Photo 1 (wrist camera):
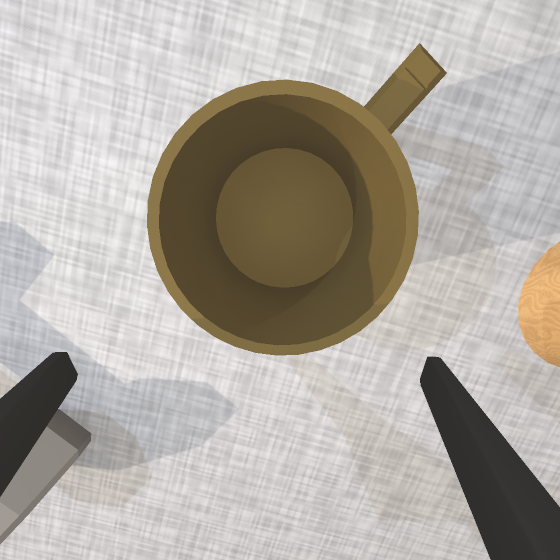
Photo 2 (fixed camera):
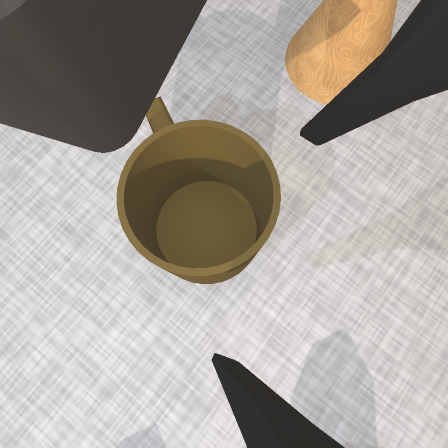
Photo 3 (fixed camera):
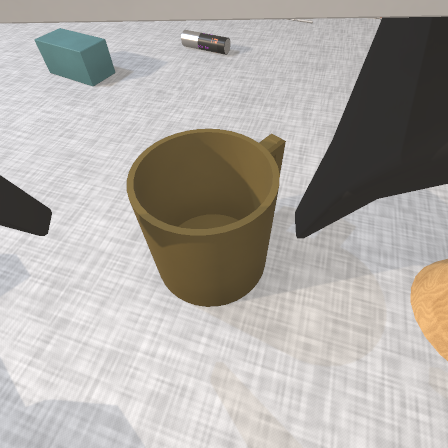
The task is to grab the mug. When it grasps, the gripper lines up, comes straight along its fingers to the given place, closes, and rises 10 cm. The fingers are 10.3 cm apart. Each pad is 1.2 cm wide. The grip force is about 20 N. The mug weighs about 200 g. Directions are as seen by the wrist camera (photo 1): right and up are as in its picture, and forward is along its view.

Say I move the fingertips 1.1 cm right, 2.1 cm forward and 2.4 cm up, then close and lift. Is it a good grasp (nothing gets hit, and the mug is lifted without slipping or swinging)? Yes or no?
Yes
